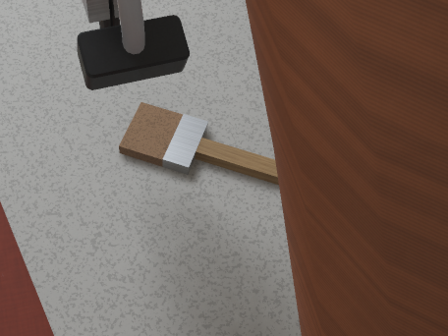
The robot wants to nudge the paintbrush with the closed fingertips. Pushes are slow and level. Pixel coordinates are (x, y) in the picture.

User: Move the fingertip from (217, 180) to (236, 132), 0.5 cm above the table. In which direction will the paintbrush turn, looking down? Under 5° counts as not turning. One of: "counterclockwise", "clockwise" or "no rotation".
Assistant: counterclockwise
